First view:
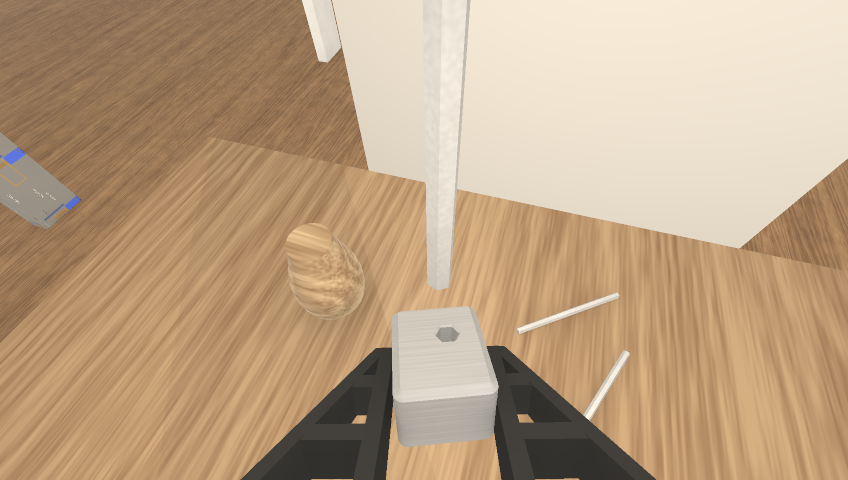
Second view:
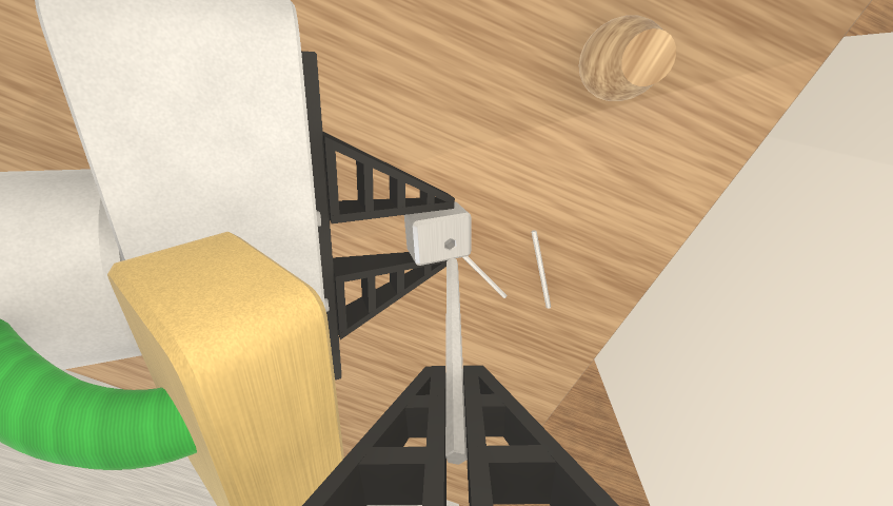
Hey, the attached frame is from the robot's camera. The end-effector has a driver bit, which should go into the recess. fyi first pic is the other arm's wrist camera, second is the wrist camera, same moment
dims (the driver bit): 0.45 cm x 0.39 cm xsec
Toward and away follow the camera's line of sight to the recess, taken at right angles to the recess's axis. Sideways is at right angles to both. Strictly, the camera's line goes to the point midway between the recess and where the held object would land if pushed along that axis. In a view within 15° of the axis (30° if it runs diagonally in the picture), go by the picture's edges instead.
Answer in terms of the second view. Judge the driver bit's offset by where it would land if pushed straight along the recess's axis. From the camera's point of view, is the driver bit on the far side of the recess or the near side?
The near side
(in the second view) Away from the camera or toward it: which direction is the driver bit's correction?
Away from the camera.
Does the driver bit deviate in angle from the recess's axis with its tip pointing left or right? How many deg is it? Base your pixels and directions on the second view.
Right, 16°
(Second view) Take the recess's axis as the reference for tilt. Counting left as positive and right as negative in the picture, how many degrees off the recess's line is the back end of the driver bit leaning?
16°
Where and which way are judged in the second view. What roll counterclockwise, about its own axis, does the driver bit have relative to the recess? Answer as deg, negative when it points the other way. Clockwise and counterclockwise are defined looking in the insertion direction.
11
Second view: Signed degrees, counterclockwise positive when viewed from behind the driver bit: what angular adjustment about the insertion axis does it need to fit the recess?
-11
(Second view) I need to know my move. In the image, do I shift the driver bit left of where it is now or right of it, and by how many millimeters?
Right of it, 4 mm
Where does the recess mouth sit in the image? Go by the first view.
(447, 333)
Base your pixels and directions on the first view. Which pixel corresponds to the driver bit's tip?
(439, 281)
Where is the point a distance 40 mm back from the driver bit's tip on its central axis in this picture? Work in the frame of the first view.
(445, 48)
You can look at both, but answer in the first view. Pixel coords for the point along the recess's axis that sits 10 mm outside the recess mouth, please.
(447, 297)
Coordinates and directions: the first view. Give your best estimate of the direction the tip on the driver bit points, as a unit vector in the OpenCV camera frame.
[0.02, 0.64, 0.77]
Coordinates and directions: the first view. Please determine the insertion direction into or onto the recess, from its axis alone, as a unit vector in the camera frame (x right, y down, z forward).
[0.04, 0.86, 0.51]
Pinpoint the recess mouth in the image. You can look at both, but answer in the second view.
(450, 244)
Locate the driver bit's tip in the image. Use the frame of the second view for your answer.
(452, 262)
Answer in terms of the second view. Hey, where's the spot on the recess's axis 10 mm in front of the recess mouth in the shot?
(458, 254)
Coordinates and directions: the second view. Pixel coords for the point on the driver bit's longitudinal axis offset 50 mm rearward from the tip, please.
(454, 355)
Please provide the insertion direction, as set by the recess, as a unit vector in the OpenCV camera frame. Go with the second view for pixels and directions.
[-0.33, -0.44, 0.84]
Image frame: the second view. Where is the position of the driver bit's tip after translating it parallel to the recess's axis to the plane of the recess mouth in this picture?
(436, 242)
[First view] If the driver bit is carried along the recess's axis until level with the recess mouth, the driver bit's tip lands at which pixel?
(440, 354)
